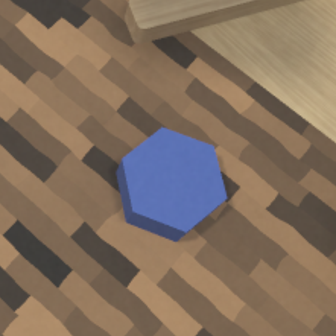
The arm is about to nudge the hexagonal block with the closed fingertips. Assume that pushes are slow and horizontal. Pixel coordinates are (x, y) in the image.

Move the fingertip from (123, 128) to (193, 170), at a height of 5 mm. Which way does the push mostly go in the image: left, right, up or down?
right

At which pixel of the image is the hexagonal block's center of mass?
(169, 184)

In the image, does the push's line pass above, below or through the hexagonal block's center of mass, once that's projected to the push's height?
Above it

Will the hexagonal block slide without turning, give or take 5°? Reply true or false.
false
